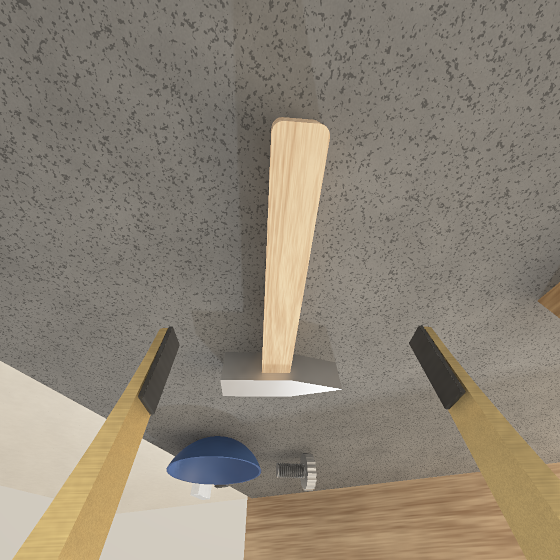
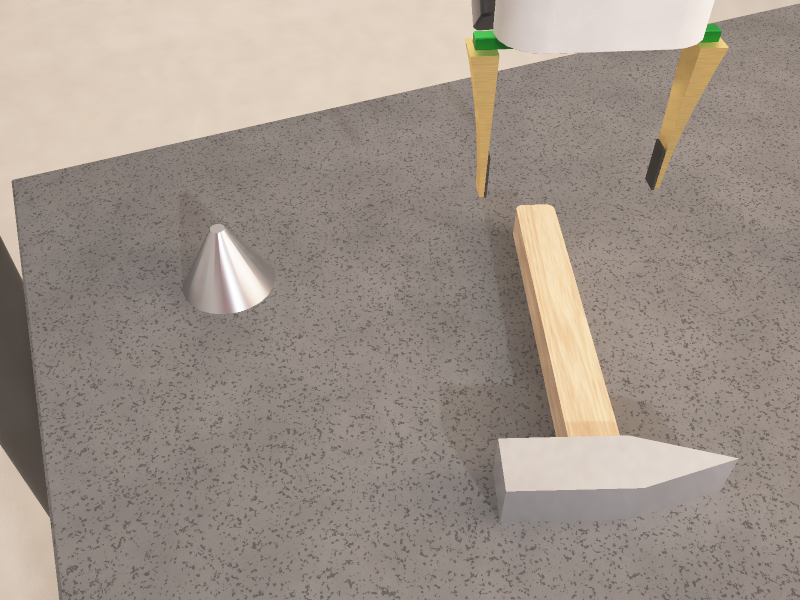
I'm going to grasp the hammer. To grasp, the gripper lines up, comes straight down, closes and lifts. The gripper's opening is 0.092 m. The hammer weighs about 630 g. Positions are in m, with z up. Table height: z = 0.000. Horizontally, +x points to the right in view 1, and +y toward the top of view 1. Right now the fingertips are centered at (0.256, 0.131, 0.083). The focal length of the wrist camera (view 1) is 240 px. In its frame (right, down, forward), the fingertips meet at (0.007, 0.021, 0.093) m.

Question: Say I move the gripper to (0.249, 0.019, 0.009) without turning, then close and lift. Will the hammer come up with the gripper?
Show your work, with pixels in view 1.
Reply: Open fingertips: (226, 351) and (327, 350)
Their height above the table: 0.009 m
Way in: clear.
The fingers overlap it by 0.012 m from their tips.
Width at the pads: 0.025 m
Once gripped, the pads press on it head-on.
Weight: about 630 g
Center of mass: (271, 367), 0.019 m horizontally from the middle of where it's gripped
The pads can hold that.
Answer: Yes.

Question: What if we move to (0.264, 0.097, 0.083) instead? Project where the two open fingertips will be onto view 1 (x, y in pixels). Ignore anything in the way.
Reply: (213, 382) and (405, 380)

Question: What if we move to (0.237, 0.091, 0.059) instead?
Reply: (175, 348) and (338, 347)
